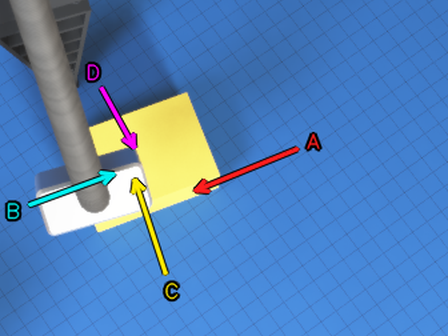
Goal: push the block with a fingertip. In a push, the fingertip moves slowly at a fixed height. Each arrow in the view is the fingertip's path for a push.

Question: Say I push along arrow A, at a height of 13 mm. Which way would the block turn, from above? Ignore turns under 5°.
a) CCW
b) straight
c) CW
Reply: c
